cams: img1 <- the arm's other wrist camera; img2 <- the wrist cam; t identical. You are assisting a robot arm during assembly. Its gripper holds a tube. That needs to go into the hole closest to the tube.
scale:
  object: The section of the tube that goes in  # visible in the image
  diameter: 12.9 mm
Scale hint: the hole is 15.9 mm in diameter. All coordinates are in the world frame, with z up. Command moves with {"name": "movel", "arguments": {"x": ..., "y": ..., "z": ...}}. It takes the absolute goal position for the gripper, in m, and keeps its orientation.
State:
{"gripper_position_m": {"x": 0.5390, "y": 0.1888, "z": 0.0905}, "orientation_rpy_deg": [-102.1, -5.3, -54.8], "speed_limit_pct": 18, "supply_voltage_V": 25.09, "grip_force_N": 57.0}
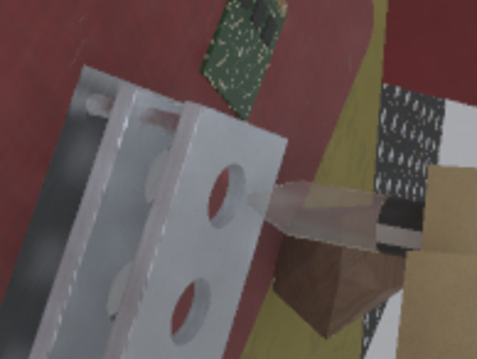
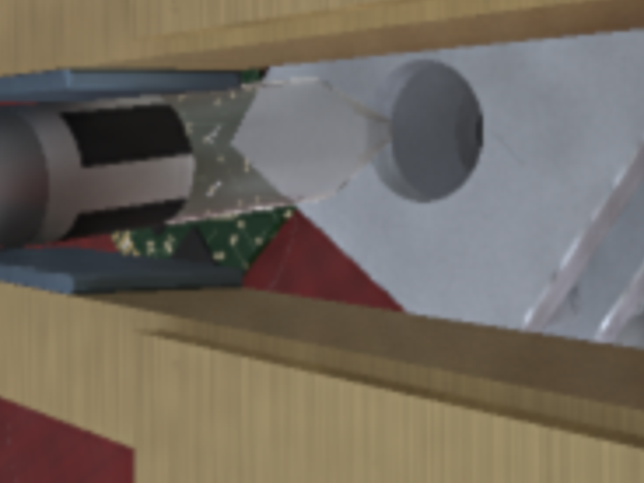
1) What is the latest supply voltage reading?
25.09 V
